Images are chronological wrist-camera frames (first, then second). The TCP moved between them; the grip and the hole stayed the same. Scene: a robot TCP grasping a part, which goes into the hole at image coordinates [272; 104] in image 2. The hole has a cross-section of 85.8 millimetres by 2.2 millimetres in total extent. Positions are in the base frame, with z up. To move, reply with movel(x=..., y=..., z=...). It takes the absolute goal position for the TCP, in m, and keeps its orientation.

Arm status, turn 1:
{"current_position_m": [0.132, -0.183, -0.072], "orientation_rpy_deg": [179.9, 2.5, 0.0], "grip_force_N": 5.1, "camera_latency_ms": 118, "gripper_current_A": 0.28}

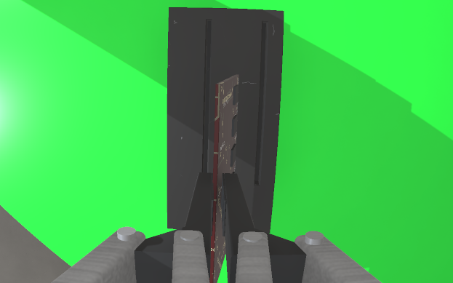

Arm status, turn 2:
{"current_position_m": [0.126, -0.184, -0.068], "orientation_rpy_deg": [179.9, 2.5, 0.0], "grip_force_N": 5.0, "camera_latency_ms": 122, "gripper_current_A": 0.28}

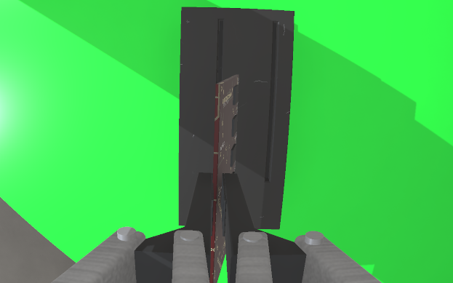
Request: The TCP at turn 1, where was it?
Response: [0.132, -0.183, -0.072]
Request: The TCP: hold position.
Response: movel(x=0.126, y=-0.184, z=-0.068)
